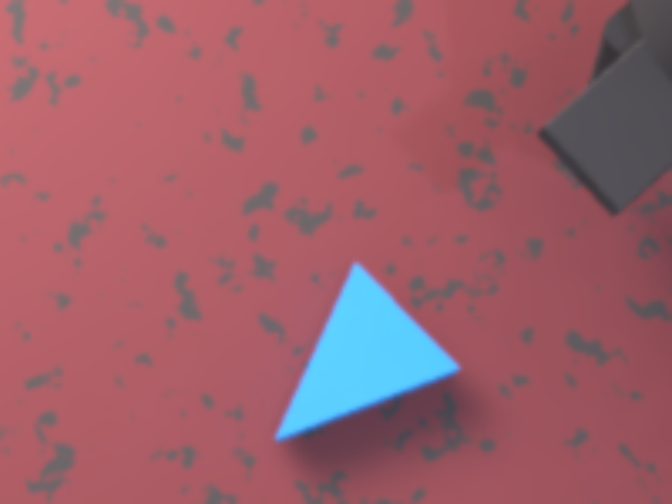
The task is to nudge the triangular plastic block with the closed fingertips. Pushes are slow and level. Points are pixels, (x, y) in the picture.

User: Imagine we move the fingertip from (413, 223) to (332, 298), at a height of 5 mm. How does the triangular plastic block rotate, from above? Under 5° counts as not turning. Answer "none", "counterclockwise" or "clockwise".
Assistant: counterclockwise
